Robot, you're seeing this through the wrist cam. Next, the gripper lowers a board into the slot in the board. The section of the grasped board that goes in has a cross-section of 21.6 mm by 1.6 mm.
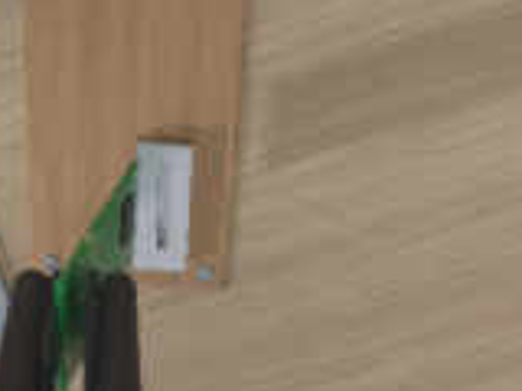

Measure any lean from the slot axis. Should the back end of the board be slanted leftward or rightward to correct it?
It should be slanted rightward.

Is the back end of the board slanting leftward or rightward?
It slants leftward.

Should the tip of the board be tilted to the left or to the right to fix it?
The tip should be tilted to the left.

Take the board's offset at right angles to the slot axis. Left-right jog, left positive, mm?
-6.4 mm

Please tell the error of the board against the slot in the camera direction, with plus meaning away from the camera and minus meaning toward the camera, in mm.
-6.6 mm
